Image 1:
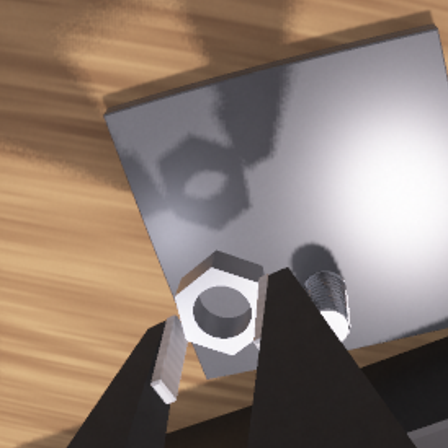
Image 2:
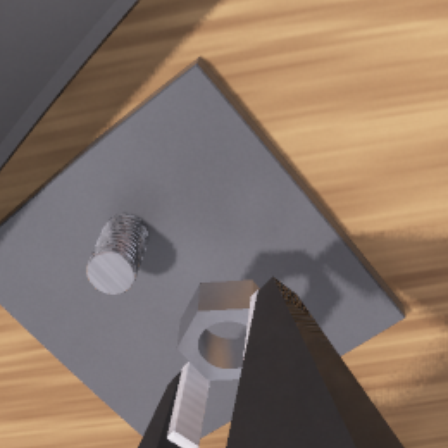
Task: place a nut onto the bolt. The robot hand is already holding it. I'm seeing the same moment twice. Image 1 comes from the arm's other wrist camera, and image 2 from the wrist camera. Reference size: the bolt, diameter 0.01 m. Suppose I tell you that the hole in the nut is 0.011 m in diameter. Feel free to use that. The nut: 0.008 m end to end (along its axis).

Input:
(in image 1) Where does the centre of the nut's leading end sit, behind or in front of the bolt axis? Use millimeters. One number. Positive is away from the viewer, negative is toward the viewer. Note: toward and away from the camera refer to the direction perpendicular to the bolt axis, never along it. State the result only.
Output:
-12.1

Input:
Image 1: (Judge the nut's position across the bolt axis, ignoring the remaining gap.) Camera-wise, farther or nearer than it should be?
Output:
Nearer
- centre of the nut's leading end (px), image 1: [226, 292]
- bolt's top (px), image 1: [327, 328]
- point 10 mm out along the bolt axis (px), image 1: [328, 356]
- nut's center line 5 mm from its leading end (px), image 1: [224, 304]
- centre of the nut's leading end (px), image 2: [230, 315]
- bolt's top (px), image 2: [110, 274]
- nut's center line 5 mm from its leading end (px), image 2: [229, 333]
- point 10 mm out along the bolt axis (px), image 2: [99, 302]
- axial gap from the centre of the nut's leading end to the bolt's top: 7.2 mm
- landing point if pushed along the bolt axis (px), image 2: [233, 295]
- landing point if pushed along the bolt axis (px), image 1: [229, 274]
